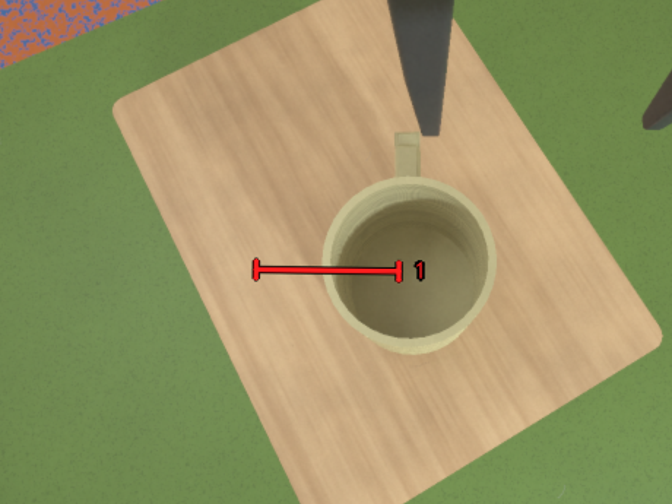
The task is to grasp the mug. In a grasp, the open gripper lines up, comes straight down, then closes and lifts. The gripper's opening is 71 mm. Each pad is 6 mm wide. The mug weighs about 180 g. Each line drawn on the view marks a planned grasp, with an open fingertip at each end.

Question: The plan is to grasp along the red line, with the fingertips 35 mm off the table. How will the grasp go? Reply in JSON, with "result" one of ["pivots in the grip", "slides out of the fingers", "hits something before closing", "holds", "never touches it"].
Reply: {"result": "holds"}
